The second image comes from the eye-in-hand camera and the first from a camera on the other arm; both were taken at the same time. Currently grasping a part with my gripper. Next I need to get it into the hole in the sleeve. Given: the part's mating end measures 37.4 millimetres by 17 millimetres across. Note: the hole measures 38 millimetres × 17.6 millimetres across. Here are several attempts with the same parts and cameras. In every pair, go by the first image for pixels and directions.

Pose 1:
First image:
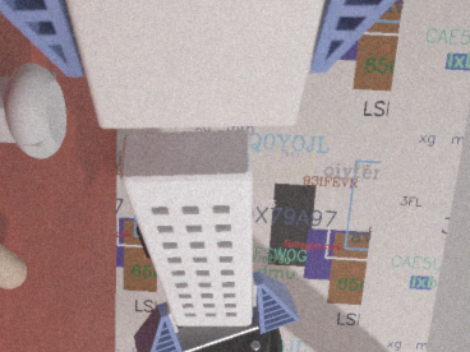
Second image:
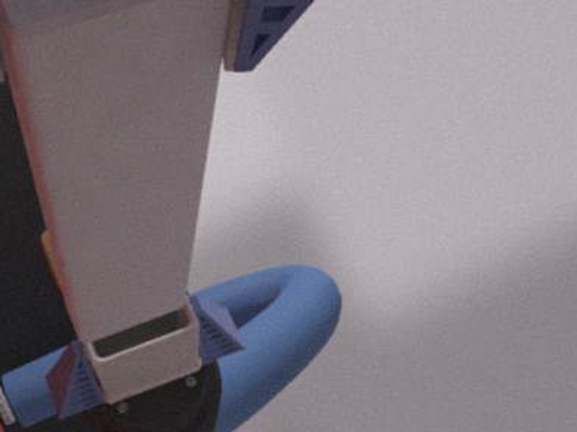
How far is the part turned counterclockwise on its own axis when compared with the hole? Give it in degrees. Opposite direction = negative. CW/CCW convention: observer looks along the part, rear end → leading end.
2

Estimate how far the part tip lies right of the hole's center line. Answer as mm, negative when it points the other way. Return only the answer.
-3.3

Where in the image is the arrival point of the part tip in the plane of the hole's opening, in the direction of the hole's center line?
(181, 68)

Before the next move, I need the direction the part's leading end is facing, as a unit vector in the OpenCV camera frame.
[-0.08, -0.41, -0.91]

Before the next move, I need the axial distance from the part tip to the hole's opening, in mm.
33.1 mm

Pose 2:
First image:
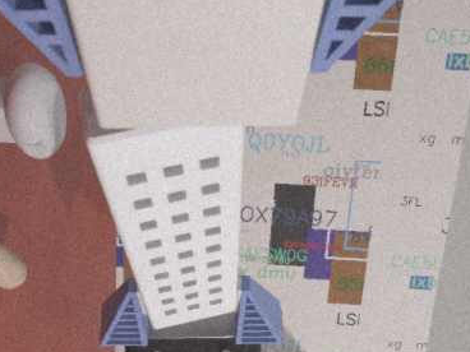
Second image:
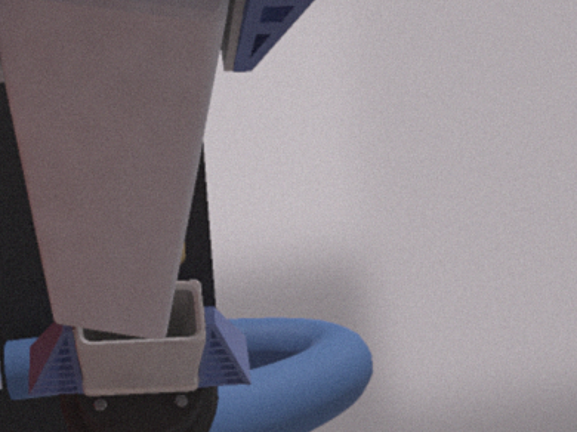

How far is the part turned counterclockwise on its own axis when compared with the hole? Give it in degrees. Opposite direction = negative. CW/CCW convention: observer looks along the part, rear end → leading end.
-12

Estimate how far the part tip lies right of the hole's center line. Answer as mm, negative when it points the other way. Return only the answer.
-8.6

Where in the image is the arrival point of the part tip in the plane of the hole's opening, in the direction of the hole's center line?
(158, 89)

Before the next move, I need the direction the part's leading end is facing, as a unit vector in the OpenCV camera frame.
[-0.04, -0.43, -0.90]

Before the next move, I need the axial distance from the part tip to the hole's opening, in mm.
2.9 mm
